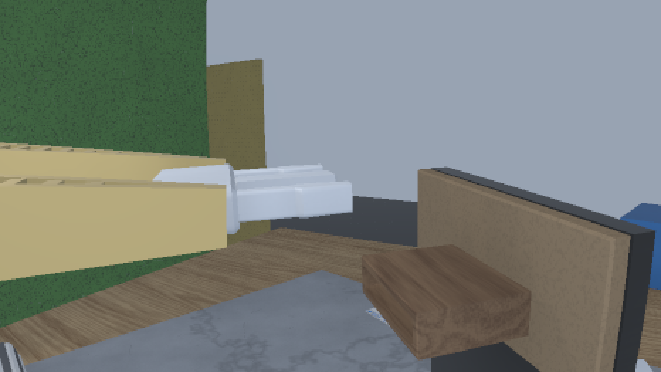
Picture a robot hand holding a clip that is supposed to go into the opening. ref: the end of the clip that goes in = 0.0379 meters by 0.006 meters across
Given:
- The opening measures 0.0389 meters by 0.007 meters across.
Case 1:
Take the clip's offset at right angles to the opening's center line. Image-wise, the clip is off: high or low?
High
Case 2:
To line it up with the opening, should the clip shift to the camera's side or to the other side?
the other side
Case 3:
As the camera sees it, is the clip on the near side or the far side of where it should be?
the near side
